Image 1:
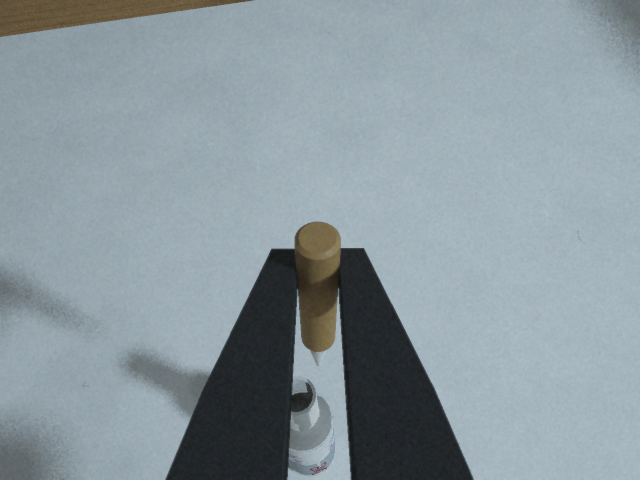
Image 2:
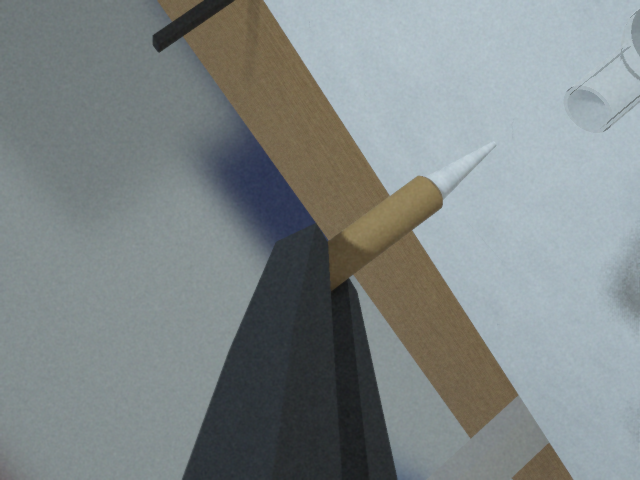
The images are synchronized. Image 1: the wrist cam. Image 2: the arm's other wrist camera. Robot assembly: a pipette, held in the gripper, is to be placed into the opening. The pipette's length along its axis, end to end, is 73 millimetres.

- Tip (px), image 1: (318, 364)
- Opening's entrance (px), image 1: (296, 395)
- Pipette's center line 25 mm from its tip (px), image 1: (318, 332)
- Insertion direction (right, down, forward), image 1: [0.05, 0.57, 0.82]
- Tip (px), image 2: (494, 143)
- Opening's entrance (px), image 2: (587, 109)
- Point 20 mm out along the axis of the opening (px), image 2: (535, 152)
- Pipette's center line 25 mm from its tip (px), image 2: (421, 198)
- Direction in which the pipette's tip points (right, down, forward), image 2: [0.80, -0.58, 0.16]
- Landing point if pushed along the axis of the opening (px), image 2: (575, 77)
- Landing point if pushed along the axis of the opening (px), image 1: (322, 393)

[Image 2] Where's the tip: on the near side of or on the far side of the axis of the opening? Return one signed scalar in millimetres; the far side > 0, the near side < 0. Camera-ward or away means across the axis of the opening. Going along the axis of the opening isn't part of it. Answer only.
-5.1

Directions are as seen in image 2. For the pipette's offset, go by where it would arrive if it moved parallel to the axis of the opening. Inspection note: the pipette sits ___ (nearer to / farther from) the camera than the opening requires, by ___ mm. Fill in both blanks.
Nearer to, 5.1 mm
